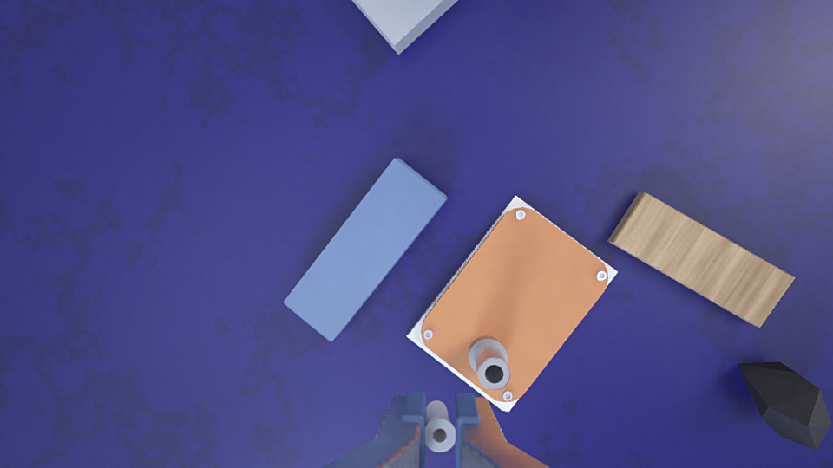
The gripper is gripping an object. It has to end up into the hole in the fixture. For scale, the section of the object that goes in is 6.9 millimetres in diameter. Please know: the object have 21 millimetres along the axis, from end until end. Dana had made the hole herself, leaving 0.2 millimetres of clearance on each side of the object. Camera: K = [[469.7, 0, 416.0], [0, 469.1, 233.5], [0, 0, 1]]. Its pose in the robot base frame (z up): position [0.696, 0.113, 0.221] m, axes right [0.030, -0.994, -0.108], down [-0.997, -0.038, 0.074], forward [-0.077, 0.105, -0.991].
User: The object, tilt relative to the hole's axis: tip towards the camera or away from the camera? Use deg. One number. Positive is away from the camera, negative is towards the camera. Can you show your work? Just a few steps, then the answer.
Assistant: If it were straight, the object would be seen about 21° from end-on
It's seen about 18° from end-on
Its back end leans 21 - 18 = 3° towards the camera, so its tip points away from the camera
Final answer: 3

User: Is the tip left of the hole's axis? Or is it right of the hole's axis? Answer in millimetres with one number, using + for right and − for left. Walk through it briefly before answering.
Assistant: Tip at (436,411), hole at (494,374)
Gap along the axis ≈ 30.6 mm
Pushed straight in, it lands at (437,381)
Its miss has a component of 57.5 px left
Scale that way ≈ 2.57 px/mm
Offset = 57.5 / 2.57 = 22.4 mm
Final answer: -22.4

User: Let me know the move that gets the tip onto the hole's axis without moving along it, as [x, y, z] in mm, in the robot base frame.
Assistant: [4.1, -21.9, -1.5]

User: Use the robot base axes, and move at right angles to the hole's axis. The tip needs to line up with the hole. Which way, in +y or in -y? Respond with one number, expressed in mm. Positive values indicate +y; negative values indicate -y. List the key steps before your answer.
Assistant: Move right ≈ 22.4 mm, along [0.20, -0.98, -0.07]
Move away from the camera ≈ 0.4 mm, along [-0.98, -0.21, 0.06]
y: 22.4 × -0.98 + 0.4 × -0.21 = -22.0 mm
Final answer: -22.0

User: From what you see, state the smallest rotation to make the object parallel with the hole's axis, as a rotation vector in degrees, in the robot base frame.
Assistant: [-3, -3, 0]

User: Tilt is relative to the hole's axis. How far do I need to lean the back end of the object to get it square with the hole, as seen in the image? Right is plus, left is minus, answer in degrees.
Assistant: -4°

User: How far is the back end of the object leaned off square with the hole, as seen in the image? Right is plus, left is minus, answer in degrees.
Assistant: 4°

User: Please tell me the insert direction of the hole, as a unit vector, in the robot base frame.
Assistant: [-0.08, 0.05, -1.00]

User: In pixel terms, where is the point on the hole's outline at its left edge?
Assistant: (484,375)

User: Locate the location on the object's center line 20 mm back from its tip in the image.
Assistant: (439,434)

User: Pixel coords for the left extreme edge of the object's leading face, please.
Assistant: (426,413)

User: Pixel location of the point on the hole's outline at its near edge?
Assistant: (492,364)

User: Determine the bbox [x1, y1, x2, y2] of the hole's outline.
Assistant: [484, 364, 503, 383]

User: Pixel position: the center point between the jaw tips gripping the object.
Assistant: (440,420)

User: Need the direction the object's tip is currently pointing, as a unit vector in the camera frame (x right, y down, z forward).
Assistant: [0.00, 0.05, 1.00]

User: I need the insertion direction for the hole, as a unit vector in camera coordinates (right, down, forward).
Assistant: [0.05, 0.00, 1.00]
